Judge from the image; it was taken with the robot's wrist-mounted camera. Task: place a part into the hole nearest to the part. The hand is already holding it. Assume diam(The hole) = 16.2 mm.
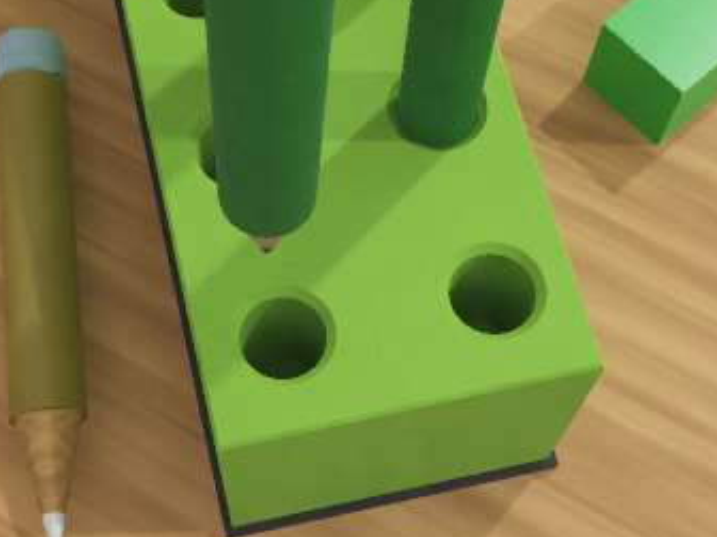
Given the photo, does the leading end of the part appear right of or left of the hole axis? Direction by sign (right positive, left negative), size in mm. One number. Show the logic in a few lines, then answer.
Lower end at [266, 249], hole at [282, 334]
Gap along the axis ≈ 17.8 mm
Pushed straight in, it lands at [269, 288]
Its miss has a component of 11.5 px left
Scale that way ≈ 5.43 px/mm
Offset = 11.5 / 5.43 = 2.1 mm
Answer: -2.1
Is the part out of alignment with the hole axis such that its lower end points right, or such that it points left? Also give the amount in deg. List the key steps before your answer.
Lower end at [266, 249]
50 mm back along its center line: [268, 113]
If it were straight, that would be at [258, 101]
The difference has a component of 9.0 px right
At about 7.2 px/mm, that's 9.0 / 7.2 = 1.2 mm
Its tail end leans asin(1.2 / 50) = 1° that way, so its lower end points left
Answer: 1° left
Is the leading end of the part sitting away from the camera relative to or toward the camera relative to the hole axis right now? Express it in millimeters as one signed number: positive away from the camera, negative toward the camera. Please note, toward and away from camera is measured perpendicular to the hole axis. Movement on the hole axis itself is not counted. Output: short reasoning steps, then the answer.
Lower end at [266, 249], hole at [282, 334]
Gap along the axis ≈ 17.8 mm
Pushed straight in, it lands at [269, 288]
Its miss has a component of 46.8 px away from the camera
Scale that way ≈ 5.04 px/mm
Offset = 46.8 / 5.04 = 9.3 mm
Answer: 9.3
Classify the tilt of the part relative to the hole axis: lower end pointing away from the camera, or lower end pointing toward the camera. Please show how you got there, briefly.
If it were straight, the part would be seen about 24° from end-on
It's seen about 22° from end-on
Its tail end leans 24 - 22 = 2° toward the camera, so its lower end points away from the camera
Answer: Away
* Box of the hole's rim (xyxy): [238, 294, 326, 376]
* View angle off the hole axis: 21°
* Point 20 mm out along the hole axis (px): [281, 293]
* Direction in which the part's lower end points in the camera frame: [0.00, 0.34, 0.94]
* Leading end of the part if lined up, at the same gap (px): [281, 297]
